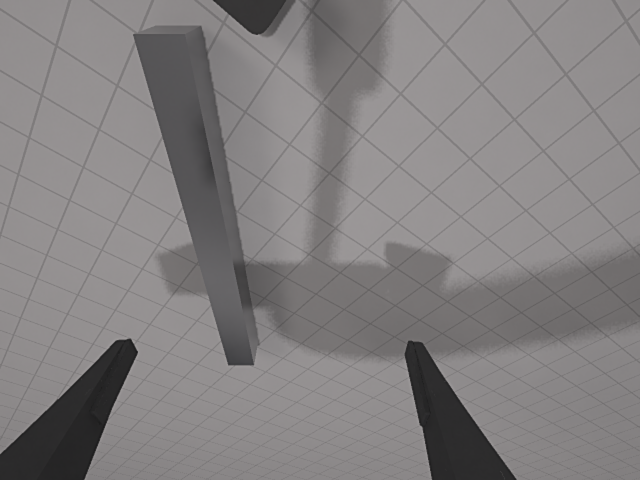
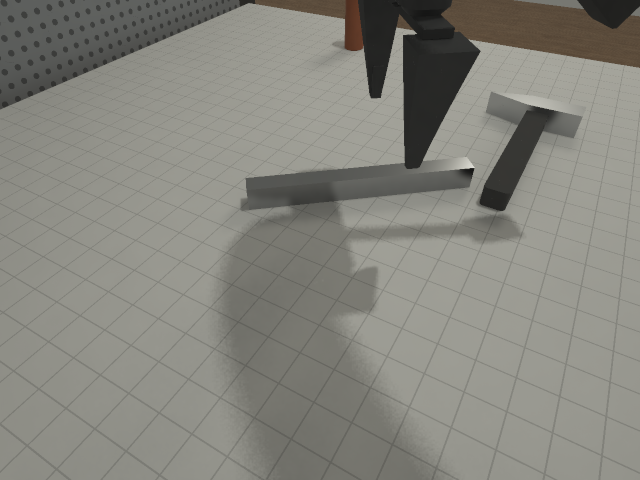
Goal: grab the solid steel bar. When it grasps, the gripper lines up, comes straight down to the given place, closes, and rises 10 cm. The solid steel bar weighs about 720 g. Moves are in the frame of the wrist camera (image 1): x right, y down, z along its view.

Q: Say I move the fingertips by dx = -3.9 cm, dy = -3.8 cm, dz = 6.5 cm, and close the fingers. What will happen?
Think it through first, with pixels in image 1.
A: Open fingertips: (126, 243) and (310, 245)
Their height above the table: 1.4 cm
Way in: clear.
The fingers overlap it by 0.8 cm from their tips.
Width at the pads: 1.8 cm
Once gripped, the pads press on it head-on.
Weight: about 720 g
Center of mass: (218, 243), 0.1 cm horizontally from the middle of where it's gripped
The pads can hold that.
Answer: It's held firmly, and lifts cleanly.

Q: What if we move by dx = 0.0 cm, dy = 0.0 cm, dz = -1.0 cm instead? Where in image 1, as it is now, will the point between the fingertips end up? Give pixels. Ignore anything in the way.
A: (267, 354)

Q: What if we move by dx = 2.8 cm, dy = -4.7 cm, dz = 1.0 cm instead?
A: (342, 224)

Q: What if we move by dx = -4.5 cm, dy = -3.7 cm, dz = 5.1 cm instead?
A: (199, 246)

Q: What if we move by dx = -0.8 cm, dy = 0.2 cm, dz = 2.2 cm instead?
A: (260, 336)

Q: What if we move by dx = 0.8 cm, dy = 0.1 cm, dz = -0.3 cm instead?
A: (291, 350)

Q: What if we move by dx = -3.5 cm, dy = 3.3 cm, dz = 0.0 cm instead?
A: (179, 430)
